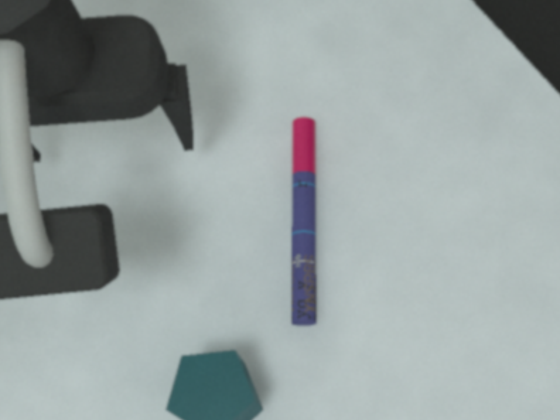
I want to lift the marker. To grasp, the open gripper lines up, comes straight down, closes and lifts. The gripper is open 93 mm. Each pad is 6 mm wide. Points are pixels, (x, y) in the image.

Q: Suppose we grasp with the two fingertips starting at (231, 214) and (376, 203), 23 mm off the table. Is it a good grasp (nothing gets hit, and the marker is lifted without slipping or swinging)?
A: No
